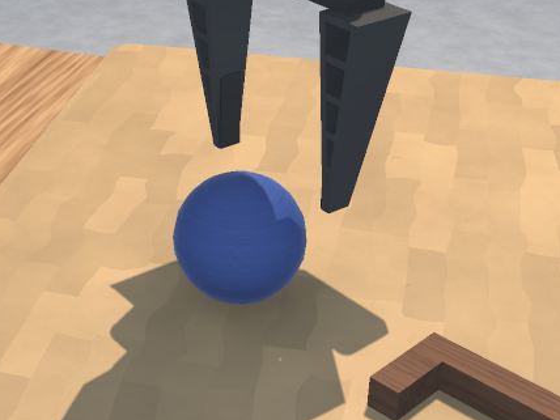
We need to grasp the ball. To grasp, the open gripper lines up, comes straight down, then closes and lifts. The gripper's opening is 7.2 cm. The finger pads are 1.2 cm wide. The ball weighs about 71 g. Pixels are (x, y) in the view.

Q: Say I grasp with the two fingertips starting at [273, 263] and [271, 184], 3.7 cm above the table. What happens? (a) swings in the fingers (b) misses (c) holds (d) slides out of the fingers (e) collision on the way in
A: c
